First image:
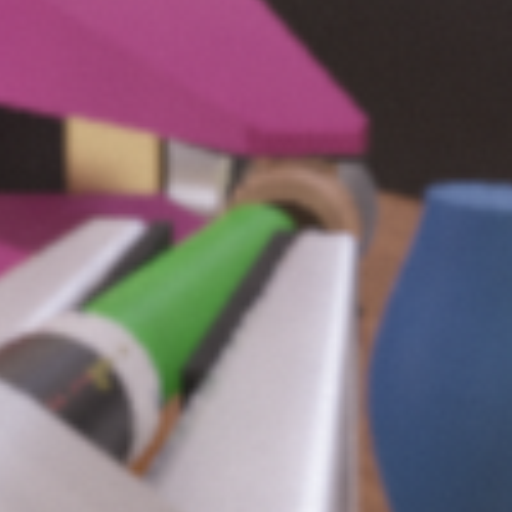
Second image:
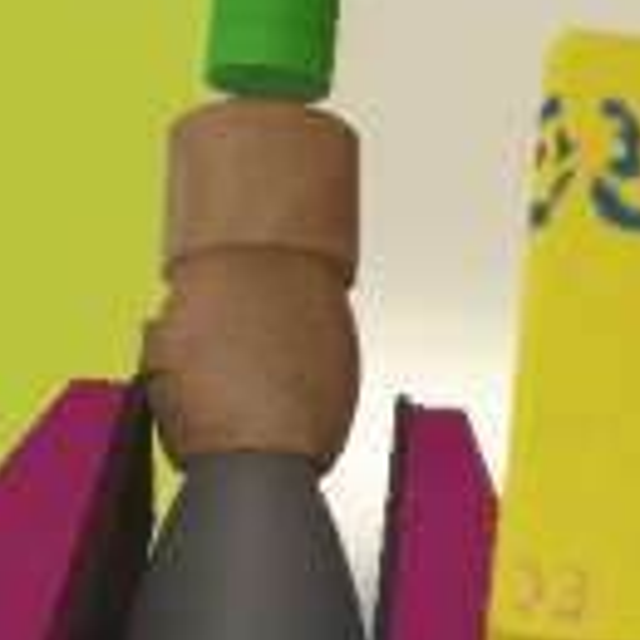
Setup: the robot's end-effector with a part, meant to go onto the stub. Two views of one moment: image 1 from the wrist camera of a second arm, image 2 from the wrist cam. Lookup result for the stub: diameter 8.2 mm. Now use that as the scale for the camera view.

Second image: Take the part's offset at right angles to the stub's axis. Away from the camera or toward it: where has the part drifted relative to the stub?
Away from it
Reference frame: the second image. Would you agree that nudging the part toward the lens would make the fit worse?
No
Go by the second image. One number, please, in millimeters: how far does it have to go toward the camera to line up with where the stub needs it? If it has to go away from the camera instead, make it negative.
+2 mm
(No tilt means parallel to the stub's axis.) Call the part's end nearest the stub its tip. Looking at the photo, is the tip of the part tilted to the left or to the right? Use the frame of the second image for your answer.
To the left.
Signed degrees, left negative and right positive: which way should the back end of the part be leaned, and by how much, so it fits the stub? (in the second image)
-3°
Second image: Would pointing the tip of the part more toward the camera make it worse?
No
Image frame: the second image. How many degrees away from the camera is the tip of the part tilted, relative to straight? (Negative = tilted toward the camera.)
8°
